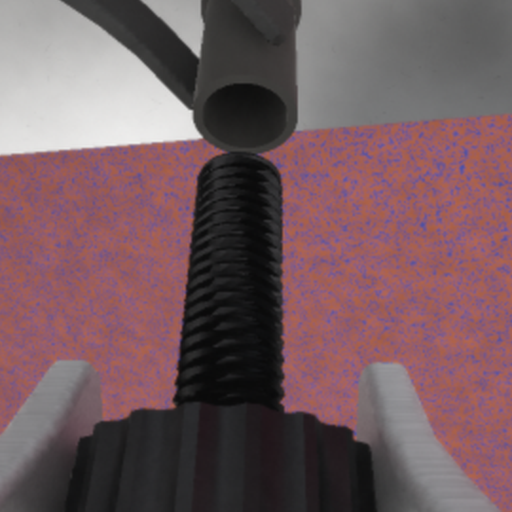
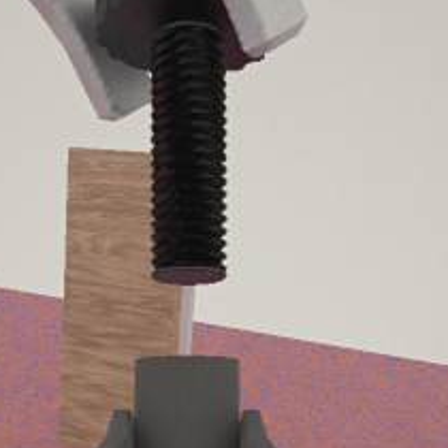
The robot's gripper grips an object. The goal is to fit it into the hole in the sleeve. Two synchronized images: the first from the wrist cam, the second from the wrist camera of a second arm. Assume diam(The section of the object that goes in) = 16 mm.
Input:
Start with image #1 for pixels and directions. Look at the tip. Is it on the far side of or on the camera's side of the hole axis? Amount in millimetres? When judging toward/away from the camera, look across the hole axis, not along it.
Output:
far side, 0.4 mm
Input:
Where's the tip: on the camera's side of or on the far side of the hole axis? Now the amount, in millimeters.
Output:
far side, 0.4 mm
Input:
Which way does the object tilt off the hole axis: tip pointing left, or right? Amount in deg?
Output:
0°
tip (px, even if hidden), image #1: (240, 179)
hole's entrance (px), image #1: (245, 117)
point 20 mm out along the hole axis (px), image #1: (240, 191)
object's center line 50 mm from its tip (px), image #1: (226, 456)
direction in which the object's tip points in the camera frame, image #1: [0.01, -0.76, 0.64]
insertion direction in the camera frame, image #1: [0.01, -0.76, 0.64]
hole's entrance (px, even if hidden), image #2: (187, 360)
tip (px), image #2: (189, 278)
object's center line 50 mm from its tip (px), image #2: (188, 39)
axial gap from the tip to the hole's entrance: 16.8 mm
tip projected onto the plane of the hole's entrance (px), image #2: (189, 360)
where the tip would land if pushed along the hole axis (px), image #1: (243, 118)
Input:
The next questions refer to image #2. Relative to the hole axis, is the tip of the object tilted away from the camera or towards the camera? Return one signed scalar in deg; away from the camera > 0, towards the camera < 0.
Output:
0
